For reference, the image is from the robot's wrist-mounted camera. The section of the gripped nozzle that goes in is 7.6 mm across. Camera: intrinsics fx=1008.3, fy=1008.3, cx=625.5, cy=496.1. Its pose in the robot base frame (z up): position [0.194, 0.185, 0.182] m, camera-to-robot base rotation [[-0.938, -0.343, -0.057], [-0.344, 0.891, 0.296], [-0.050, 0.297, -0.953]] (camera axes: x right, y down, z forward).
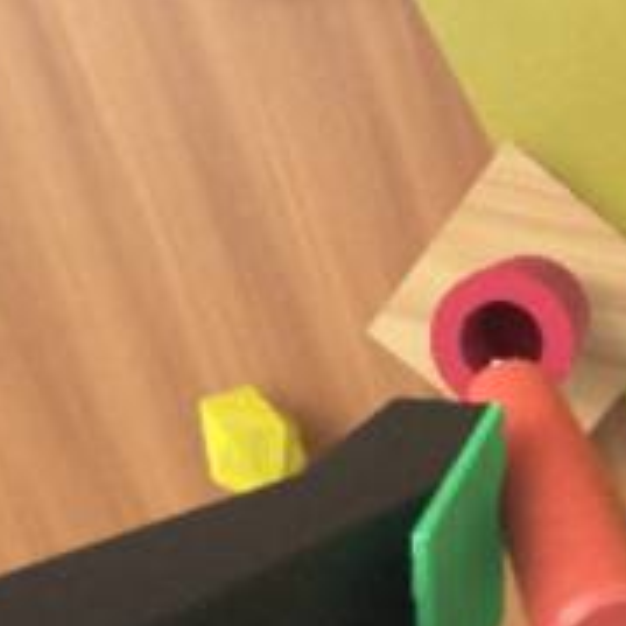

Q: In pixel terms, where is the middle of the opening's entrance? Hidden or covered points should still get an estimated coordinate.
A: (501,342)
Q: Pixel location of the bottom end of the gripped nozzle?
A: (497,364)
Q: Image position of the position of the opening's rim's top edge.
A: (499,299)
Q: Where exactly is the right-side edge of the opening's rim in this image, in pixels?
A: (543,343)
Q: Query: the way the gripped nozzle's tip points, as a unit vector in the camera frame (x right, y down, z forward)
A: [-0.23, -0.40, 0.88]
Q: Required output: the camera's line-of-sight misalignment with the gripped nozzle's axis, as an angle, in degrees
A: 18°
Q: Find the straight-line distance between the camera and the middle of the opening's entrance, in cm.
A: 14.9 cm
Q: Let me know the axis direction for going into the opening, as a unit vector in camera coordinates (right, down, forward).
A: [0.05, -0.30, 0.95]
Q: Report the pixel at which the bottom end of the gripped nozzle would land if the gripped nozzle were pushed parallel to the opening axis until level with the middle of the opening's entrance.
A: (499,362)
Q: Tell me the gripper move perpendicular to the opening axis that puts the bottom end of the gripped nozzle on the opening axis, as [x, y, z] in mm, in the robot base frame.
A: [0.7, -2.8, 0.0]
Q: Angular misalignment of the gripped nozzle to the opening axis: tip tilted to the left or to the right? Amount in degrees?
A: Left, 16°
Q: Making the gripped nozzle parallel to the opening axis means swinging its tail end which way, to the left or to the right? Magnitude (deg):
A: Left, 16°
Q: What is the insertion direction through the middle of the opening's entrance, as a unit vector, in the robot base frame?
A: [0.00, 0.00, -1.00]
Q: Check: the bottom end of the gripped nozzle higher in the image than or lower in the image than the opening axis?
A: Lower
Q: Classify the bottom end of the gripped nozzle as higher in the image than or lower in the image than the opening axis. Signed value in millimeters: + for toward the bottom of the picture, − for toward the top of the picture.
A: 2.8
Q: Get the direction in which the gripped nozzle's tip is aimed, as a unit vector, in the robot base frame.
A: [0.31, -0.02, -0.95]
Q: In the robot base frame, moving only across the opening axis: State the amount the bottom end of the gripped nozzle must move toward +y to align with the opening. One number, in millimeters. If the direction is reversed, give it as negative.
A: -2.8
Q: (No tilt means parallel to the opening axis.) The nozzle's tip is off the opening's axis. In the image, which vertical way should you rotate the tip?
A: Down
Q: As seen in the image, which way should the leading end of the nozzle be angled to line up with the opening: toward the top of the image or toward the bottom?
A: bottom
